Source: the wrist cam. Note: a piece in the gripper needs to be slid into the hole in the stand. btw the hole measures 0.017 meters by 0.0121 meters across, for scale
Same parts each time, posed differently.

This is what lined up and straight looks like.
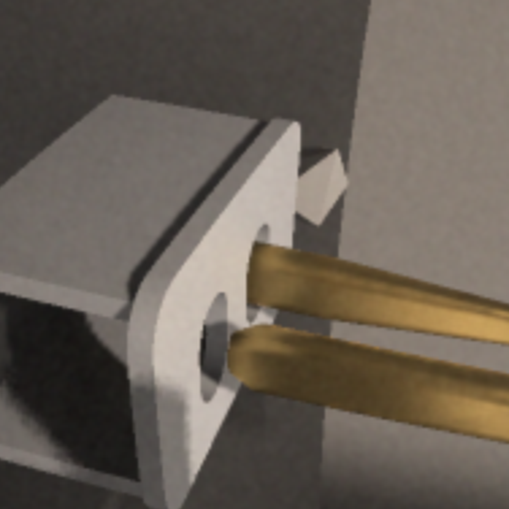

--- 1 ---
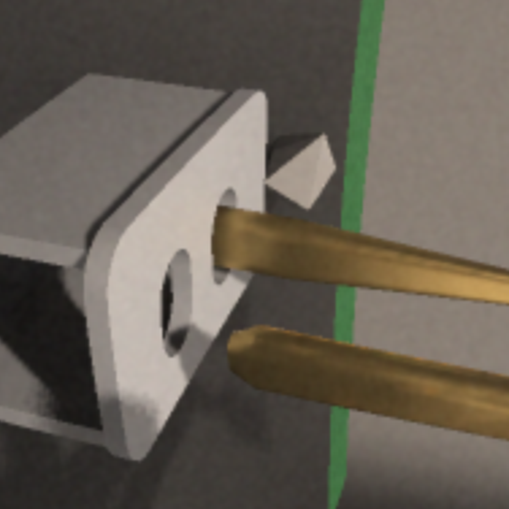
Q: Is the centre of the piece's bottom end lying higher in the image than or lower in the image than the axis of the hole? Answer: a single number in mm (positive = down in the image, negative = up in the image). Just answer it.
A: 5.3
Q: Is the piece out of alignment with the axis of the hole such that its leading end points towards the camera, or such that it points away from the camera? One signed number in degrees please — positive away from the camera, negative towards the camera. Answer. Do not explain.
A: -2
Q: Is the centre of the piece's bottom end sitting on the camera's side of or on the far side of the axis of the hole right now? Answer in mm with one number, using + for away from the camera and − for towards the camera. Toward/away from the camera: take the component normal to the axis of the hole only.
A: -3.9
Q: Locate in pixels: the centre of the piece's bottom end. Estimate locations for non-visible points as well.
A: (231, 351)
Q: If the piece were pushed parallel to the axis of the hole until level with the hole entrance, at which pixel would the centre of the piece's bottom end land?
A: (161, 337)

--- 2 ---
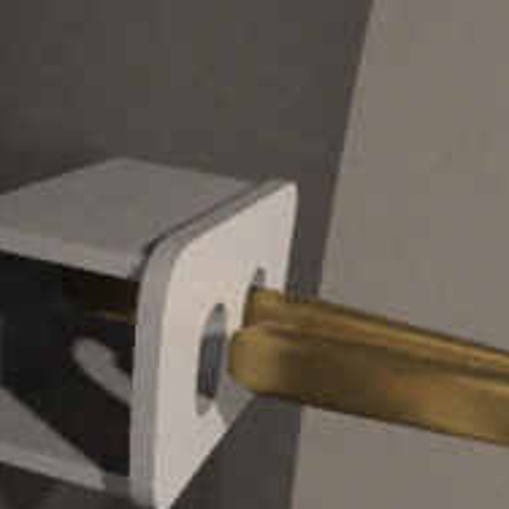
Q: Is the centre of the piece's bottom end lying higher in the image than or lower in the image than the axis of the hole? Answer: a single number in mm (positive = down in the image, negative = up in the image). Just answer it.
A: -1.7
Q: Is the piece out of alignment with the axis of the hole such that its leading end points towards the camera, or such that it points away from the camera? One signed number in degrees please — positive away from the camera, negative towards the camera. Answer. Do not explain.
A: 0
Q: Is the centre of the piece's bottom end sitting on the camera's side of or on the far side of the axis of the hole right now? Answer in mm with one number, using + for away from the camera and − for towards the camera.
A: -0.6
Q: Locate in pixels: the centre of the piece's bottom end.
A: (231, 352)
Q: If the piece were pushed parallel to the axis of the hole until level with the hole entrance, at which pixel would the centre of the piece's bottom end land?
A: (212, 347)

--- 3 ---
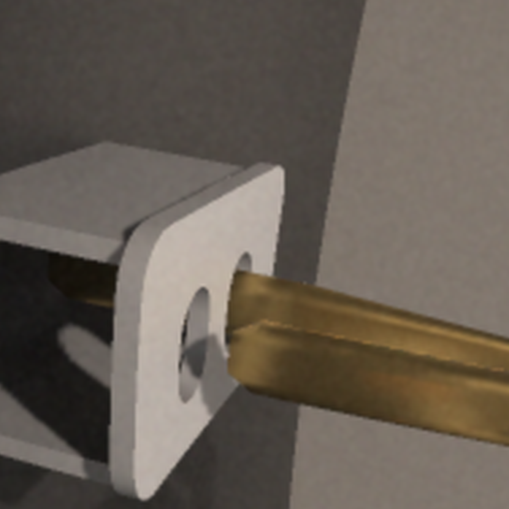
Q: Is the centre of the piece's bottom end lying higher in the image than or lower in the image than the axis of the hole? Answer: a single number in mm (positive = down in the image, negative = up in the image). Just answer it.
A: -0.2
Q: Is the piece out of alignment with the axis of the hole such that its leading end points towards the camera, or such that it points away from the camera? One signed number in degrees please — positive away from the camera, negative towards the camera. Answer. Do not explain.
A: 0
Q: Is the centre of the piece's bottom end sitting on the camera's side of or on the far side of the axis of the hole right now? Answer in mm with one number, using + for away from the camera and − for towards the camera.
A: 1.7
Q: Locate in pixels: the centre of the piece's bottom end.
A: (232, 351)
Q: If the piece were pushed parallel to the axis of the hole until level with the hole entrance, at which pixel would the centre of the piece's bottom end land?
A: (198, 344)

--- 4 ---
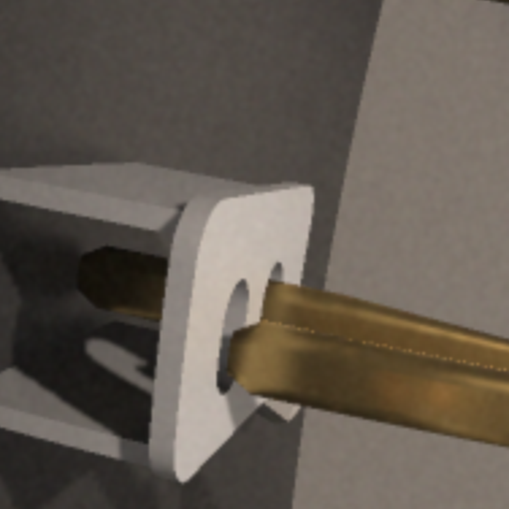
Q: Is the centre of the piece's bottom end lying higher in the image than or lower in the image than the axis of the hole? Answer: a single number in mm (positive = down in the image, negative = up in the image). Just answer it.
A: 2.1
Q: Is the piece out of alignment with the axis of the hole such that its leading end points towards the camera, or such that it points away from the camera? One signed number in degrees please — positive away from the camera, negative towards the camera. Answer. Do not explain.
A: 0
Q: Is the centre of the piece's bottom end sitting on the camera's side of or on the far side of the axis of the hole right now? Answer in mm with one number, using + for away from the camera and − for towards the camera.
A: 0.6
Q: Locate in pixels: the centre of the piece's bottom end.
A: (231, 352)
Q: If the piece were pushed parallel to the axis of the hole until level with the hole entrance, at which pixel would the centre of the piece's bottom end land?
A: (230, 352)

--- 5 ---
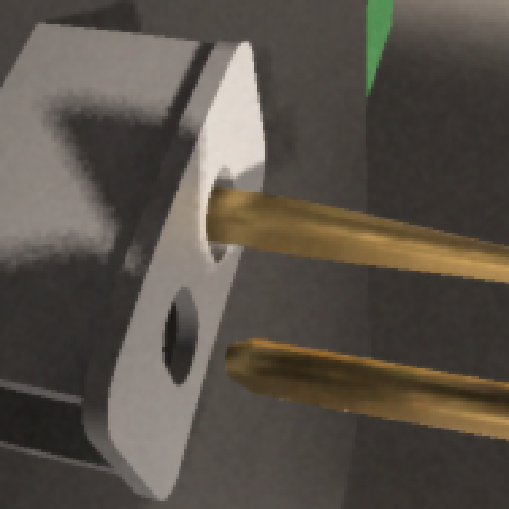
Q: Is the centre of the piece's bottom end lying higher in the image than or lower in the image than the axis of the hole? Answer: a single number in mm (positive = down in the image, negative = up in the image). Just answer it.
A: 2.1
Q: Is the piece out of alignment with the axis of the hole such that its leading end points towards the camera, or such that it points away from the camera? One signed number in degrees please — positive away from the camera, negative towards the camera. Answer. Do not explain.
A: 0
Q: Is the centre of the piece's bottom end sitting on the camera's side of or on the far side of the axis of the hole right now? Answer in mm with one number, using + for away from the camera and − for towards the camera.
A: 1.2
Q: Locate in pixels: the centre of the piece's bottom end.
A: (229, 361)
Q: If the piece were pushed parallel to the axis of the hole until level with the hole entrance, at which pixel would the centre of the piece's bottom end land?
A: (181, 352)

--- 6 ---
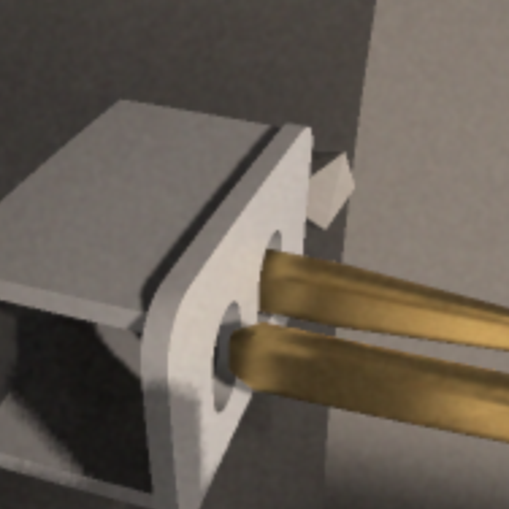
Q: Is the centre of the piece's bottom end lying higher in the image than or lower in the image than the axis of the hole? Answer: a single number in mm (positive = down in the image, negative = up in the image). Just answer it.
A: -1.1
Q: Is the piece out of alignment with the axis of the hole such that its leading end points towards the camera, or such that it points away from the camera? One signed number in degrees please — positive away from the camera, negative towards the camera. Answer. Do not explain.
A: 0
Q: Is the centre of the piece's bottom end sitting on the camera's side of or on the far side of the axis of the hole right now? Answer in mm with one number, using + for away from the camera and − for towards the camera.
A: 1.5
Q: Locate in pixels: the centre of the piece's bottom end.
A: (232, 350)
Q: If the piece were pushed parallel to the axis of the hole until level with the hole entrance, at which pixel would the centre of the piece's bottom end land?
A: (231, 350)

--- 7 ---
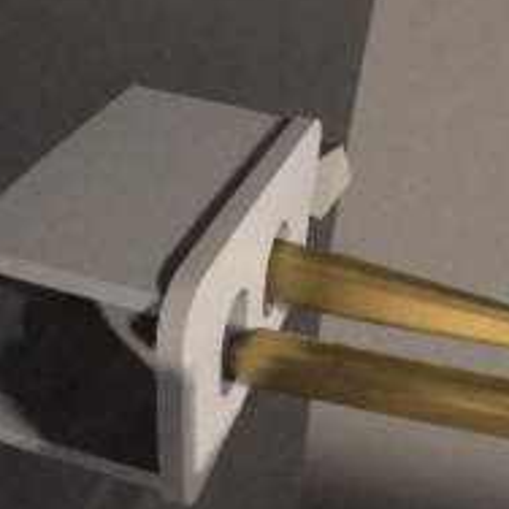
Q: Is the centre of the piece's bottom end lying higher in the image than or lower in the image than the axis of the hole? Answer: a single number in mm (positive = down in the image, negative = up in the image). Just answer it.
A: 1.2
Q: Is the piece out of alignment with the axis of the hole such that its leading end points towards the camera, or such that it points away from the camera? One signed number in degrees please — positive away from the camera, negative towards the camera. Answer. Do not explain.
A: 2
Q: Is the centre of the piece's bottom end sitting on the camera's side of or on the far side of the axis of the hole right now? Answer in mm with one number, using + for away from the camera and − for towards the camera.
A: -1.3
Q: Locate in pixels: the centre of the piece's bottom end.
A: (231, 351)
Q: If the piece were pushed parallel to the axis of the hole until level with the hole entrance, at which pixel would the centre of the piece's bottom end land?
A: (230, 351)
